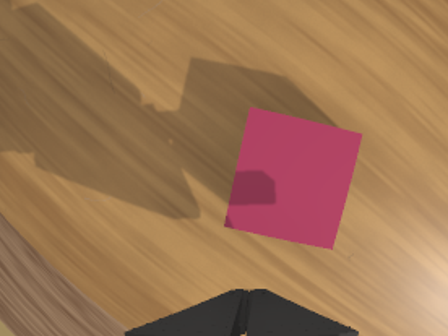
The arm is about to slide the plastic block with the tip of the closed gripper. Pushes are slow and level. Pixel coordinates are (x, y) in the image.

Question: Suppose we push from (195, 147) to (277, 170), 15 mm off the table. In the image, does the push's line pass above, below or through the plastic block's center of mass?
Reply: Through it

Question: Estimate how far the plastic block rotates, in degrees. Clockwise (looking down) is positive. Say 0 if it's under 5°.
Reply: 0
